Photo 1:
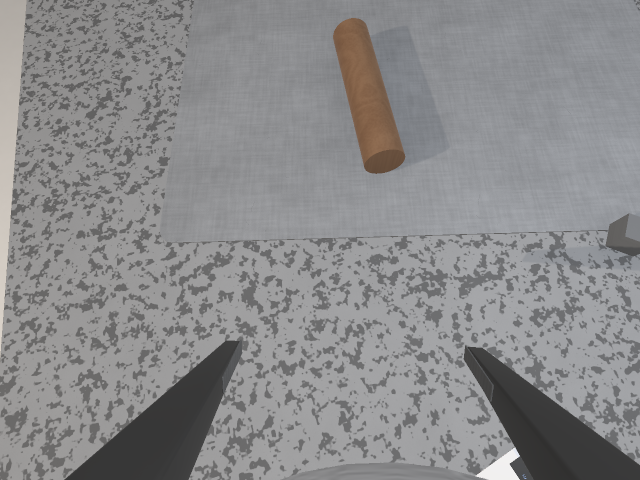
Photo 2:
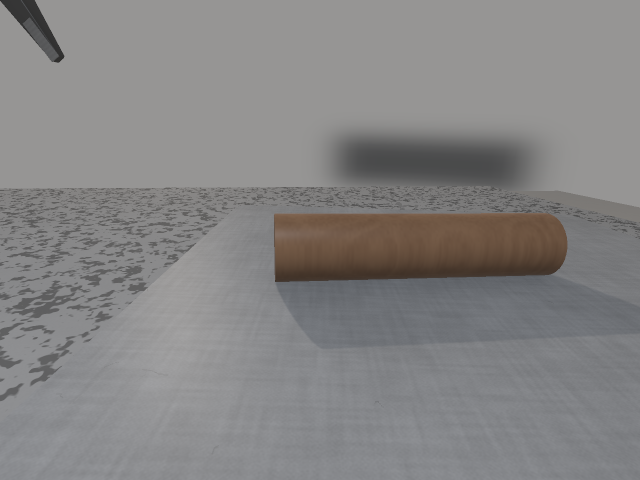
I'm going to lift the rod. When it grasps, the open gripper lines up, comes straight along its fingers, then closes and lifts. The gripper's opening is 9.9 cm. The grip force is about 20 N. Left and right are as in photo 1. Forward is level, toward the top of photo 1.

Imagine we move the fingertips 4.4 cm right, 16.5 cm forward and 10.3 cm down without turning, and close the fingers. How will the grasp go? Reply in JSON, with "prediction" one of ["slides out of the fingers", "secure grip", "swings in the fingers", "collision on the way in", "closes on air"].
{"prediction": "slides out of the fingers"}

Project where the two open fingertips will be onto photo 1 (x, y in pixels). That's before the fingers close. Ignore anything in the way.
(333, 162) and (447, 163)

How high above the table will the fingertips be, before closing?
1.6 cm

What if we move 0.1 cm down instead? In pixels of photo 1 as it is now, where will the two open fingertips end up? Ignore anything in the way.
(242, 346) and (463, 352)

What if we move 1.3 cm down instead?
(248, 349) and (454, 354)
